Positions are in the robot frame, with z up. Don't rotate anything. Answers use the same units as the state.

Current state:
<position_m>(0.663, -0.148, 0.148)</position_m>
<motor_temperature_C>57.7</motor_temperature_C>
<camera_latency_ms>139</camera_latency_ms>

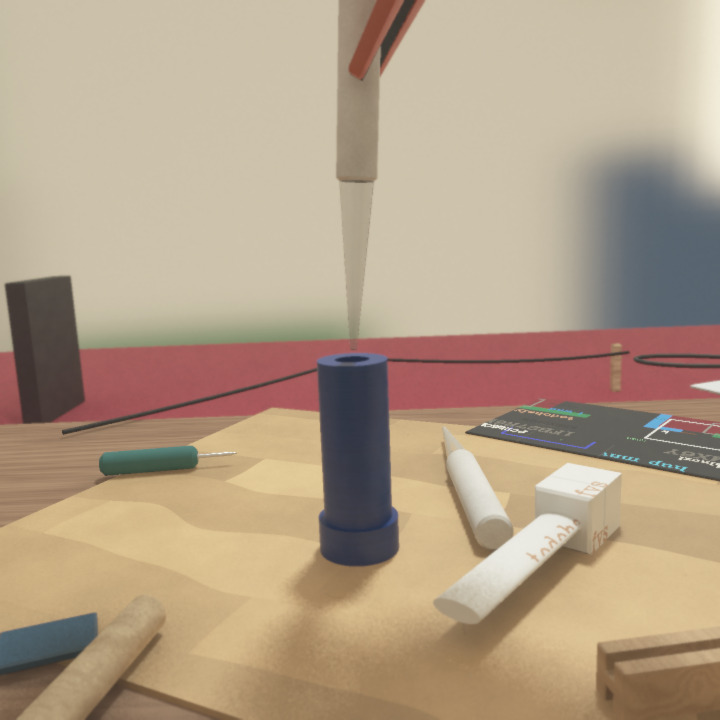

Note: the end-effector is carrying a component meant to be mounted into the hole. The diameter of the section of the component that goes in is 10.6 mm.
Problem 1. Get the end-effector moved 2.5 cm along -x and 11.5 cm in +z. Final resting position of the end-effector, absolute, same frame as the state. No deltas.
(0.638, -0.148, 0.263)
